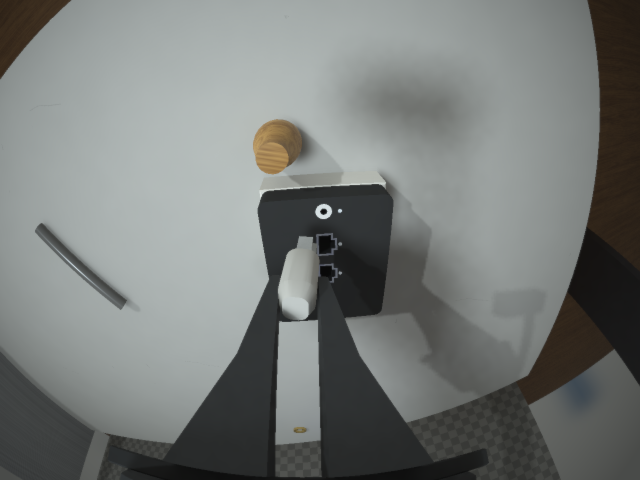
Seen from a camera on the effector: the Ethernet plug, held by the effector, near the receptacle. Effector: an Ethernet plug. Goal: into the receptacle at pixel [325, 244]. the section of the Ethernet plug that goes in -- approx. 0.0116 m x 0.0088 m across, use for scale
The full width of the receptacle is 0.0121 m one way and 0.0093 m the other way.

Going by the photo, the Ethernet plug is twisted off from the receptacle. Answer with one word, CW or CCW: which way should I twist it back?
CCW

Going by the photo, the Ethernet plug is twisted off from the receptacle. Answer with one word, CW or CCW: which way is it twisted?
CW

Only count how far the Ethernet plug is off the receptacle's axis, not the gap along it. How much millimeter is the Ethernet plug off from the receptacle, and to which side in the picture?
10.1 mm to the left

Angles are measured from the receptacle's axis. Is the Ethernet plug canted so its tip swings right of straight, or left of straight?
Right

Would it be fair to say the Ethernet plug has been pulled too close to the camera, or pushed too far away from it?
pulled

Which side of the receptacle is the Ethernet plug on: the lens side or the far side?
the lens side
